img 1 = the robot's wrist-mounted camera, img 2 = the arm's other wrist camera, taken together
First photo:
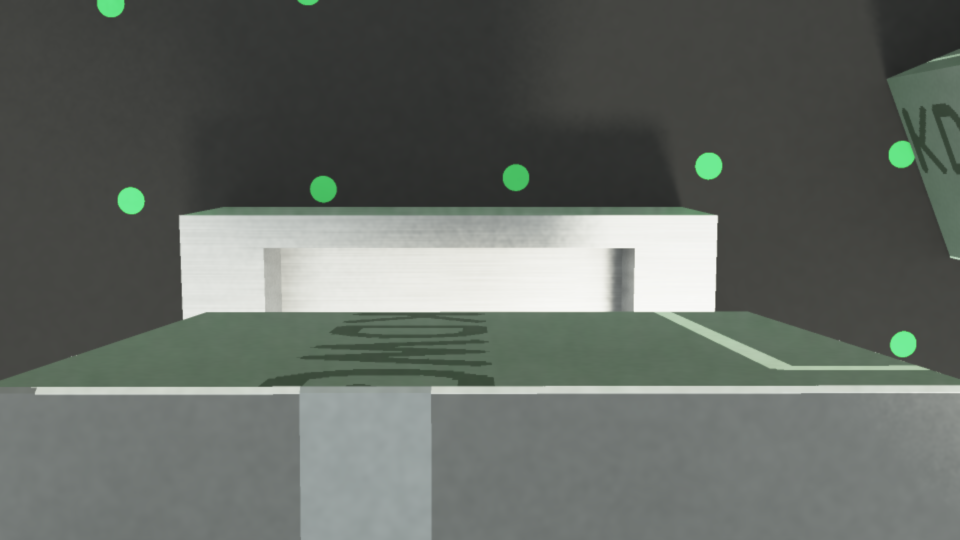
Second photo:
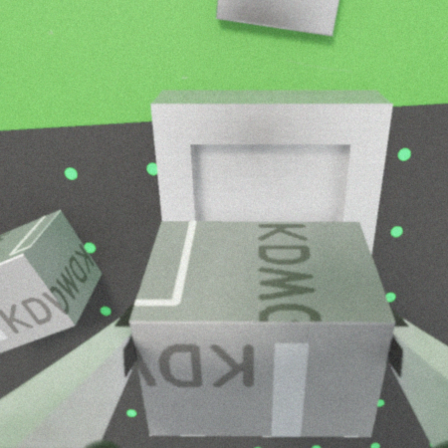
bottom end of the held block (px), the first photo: [477, 488]
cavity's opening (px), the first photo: [449, 374]
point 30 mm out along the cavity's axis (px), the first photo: [444, 421]
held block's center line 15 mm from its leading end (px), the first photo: [478, 532]
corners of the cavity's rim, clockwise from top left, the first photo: [263, 247], [635, 247], [630, 496], [270, 496]
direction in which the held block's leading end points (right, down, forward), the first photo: [-0.01, -0.05, 1.00]
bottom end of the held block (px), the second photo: [259, 275]
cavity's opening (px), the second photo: [269, 197]
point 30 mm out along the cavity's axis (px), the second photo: [271, 226]
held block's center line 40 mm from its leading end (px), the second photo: [260, 362]
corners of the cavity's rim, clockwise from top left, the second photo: [190, 144], [351, 144], [340, 244], [196, 244]
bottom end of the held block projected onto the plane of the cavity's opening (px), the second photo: [258, 201]
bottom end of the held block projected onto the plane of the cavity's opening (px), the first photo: [477, 363]
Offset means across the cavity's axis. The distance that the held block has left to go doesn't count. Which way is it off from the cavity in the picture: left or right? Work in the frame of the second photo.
Left
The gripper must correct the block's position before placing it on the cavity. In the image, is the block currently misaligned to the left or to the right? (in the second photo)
To the left
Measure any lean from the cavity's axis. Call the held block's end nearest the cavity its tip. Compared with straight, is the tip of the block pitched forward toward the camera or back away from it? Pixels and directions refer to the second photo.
The tip is pitched forward toward the camera.
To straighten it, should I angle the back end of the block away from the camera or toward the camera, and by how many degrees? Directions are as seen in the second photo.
Toward the camera, 4 degrees
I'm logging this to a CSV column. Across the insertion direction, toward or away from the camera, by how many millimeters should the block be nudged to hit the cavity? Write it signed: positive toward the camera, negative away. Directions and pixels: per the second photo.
1.6
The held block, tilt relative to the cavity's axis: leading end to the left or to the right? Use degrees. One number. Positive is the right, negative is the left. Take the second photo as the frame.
0
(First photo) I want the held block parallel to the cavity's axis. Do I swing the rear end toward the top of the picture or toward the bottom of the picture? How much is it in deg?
down, 4°
